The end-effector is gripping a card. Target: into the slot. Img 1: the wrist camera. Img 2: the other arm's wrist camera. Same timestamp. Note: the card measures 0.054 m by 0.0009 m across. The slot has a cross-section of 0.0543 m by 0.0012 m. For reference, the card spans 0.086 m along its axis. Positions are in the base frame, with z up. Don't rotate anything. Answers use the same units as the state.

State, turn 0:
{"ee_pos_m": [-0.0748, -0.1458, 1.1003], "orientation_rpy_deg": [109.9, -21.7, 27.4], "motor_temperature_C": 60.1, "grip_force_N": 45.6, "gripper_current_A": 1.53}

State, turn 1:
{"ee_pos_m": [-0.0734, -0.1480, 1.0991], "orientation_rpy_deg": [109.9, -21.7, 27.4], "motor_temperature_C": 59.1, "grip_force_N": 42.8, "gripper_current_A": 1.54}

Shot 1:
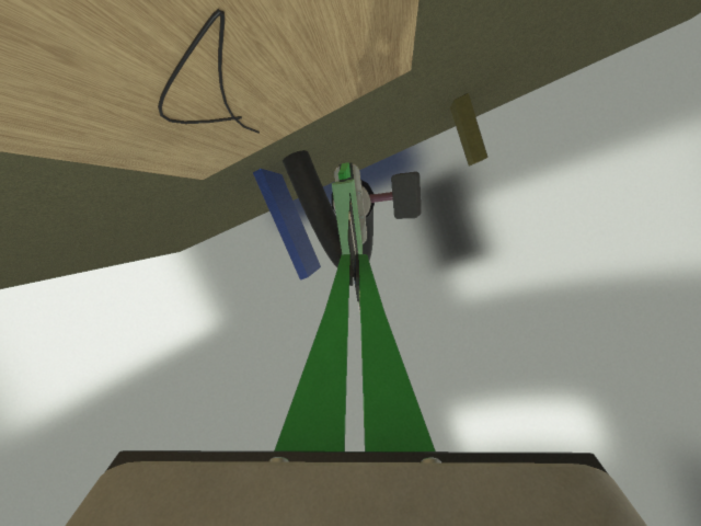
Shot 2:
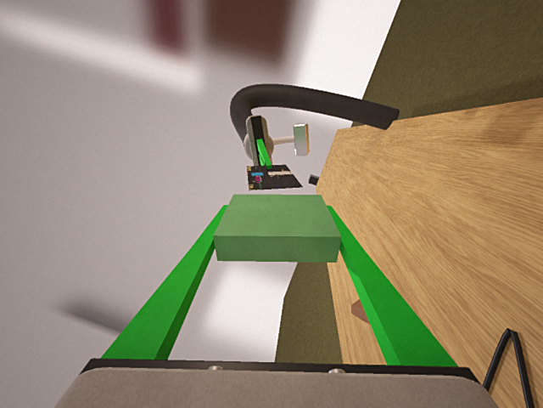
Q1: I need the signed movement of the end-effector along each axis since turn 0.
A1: [0.0014, -0.0022, -0.0012]
